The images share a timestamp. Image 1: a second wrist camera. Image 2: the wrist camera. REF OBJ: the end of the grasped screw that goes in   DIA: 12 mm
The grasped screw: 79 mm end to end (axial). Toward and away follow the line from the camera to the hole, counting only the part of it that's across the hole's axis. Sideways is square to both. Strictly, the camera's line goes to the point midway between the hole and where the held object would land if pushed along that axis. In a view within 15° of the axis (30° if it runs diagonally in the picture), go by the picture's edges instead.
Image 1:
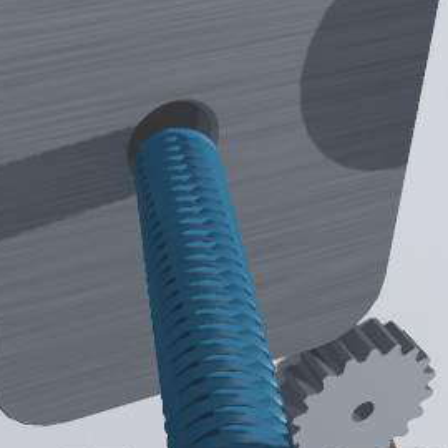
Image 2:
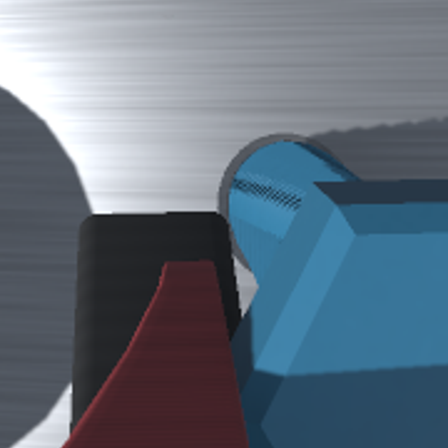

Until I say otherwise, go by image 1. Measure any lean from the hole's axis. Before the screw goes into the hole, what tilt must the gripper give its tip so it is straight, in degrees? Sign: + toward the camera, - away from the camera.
+13°
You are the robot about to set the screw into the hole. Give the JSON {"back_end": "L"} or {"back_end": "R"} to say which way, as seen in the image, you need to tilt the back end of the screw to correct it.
{"back_end": "R"}
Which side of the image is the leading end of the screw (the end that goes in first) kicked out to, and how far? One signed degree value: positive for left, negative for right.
-15°
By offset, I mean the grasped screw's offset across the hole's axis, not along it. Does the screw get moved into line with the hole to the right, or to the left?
right
